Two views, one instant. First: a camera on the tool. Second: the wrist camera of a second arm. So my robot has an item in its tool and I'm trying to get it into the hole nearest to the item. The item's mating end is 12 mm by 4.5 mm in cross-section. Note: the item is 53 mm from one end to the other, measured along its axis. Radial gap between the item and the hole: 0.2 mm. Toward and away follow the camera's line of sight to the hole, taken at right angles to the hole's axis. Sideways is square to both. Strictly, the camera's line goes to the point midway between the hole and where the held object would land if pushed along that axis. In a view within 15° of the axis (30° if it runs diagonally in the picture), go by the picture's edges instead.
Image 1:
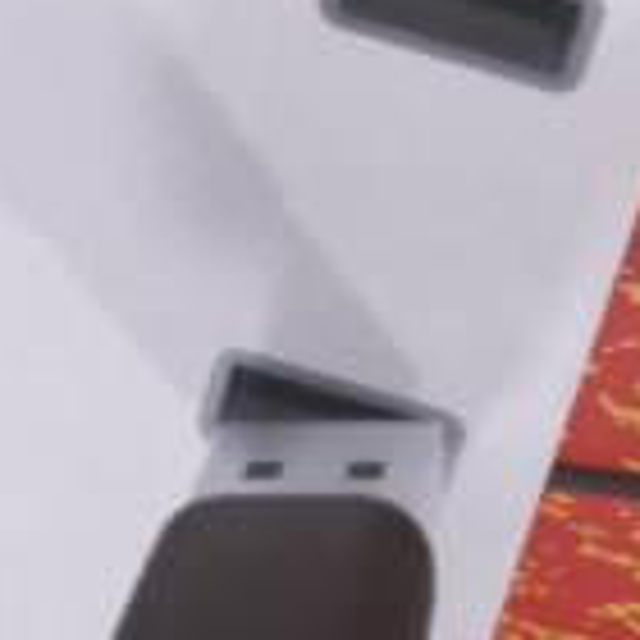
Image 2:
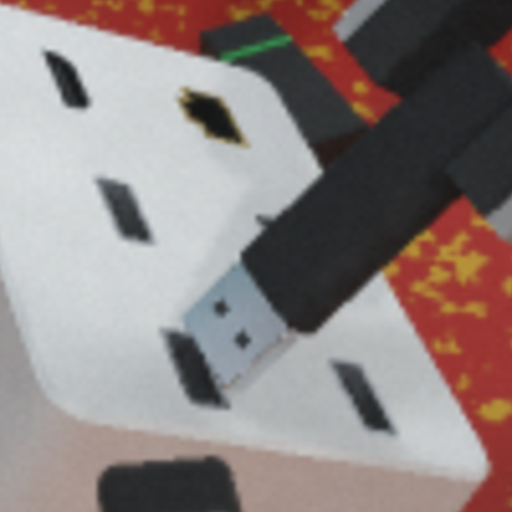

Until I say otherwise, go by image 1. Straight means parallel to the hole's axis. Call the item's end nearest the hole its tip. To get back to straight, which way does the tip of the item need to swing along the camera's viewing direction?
Toward the camera
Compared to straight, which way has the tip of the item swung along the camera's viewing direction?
Away from the camera
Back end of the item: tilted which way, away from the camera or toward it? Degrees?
Toward the camera, 18°
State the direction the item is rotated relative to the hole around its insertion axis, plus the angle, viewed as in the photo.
counterclockwise, 17°
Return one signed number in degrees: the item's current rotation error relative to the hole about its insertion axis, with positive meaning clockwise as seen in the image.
-17
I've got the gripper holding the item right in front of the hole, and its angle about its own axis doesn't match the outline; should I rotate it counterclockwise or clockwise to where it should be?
Rotate it 17° clockwise.
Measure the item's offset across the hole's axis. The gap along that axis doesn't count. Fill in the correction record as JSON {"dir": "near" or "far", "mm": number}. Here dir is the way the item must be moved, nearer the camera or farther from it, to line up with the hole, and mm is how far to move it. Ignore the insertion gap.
{"dir": "far", "mm": 0.6}
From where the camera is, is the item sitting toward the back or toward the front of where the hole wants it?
front
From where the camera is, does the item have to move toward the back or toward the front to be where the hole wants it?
back
